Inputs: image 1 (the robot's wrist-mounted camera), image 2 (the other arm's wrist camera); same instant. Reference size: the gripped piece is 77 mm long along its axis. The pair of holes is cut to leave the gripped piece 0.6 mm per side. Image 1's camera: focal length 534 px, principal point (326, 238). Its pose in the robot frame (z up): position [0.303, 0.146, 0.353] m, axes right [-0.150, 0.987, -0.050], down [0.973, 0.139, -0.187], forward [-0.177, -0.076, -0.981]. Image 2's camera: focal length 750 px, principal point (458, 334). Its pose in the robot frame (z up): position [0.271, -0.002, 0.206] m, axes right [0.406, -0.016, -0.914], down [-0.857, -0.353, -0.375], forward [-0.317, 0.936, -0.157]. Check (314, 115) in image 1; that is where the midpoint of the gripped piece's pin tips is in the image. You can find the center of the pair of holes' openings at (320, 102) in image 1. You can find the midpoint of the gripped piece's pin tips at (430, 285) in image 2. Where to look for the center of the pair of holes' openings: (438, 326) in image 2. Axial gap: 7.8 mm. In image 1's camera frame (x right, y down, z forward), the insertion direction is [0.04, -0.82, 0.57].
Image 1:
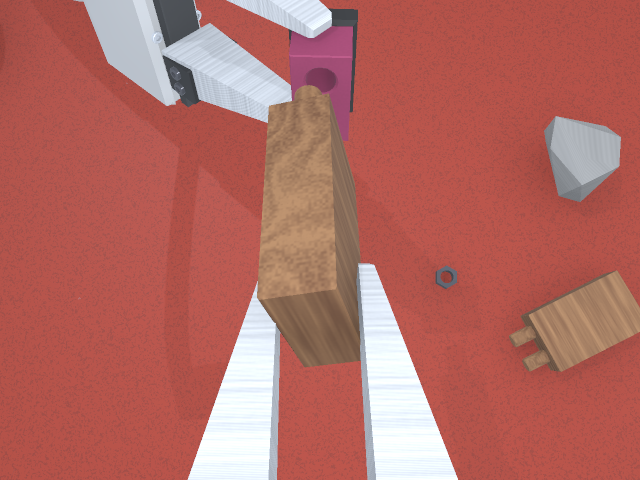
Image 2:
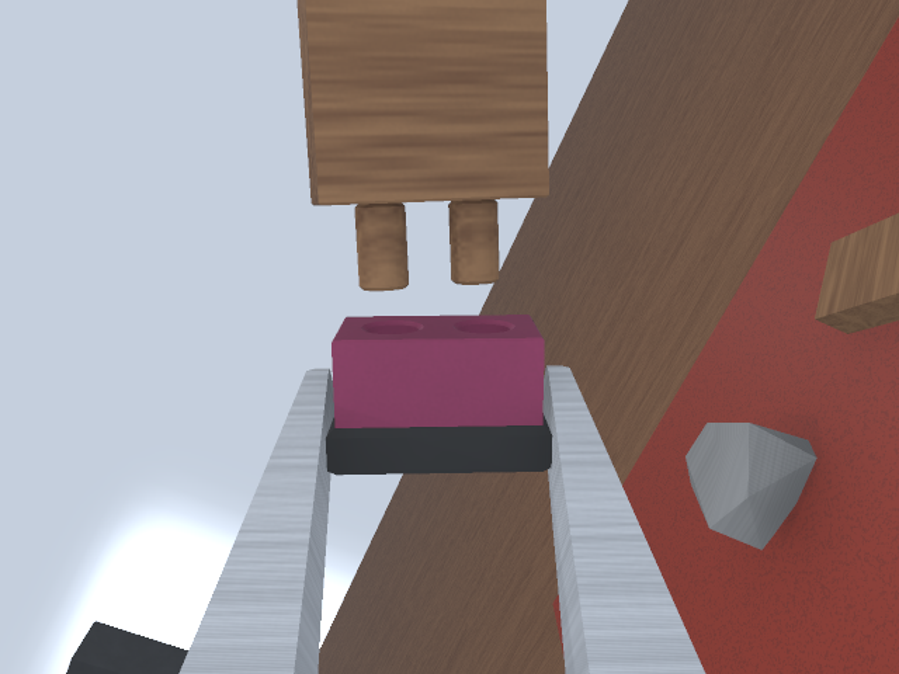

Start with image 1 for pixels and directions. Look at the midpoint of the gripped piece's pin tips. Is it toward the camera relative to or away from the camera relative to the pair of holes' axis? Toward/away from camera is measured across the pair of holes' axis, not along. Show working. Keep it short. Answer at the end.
Image 1: tip at (314, 115), pair of holes at (320, 102)
Image 2: tip at (430, 285), pair of holes at (438, 326)
Let g be the gap along the axis, d the offset away from image 1's camera, and s the offset to the right in image 1
s ≈ -1.6 mm
In image 1 it looks 4.2 mm out along the axis: 0.66 g + 0.75 d + 0.01 s = 4.2
In image 2 it looks 7.2 mm out along the axis: 0.97 g - 0.01 d + 0.23 s = 7.2
Solving: g = 7.8 mm, d = -1.2 mm
=> toward

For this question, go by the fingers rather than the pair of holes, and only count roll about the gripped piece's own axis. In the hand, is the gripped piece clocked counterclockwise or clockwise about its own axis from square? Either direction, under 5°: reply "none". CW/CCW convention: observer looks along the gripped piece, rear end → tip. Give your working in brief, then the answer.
Across its tip, its midline runs from (302, 117) to (327, 112)
Square in the fingers, that would run from (302, 115) to (327, 115)
So it's rolled about 13° counterclockwise
=> counterclockwise

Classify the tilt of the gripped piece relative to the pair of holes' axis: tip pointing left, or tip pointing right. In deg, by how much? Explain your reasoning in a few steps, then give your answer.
Tip at (314, 115)
50 mm back along its center line: (316, 241)
If it were straight, that would be at (305, 244)
The difference has a component of 11.0 px right
At about 3.76 px/mm, that's 11.0 / 3.76 = 2.9 mm
Its rear end leans asin(2.9 / 50) = 3° that way, so its tip points left
=> 3° left

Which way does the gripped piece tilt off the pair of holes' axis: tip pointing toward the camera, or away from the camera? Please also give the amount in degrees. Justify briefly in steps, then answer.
Tip at (314, 115)
50 mm back along its center line: (316, 241)
If it were straight, that would be at (305, 244)
The difference has a component of 3.5 px toward the camera
At about 2.1 px/mm, that's 3.5 / 2.1 = 1.7 mm
Its rear end leans asin(1.7 / 50) = 2° that way, so its tip points away from the camera
=> 2° away

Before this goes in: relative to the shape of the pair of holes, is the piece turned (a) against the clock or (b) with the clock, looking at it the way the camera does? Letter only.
a

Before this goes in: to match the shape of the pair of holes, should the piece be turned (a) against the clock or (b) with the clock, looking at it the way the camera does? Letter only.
b
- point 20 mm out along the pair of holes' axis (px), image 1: (318, 145)
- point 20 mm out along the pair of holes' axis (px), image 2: (436, 214)
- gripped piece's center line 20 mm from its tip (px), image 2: (425, 168)
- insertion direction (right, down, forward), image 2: [0.00, 0.97, 0.24]
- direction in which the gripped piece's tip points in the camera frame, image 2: [0.04, 0.98, 0.18]
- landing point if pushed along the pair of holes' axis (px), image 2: (431, 328)
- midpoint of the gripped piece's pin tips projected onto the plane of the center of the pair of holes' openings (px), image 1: (316, 99)
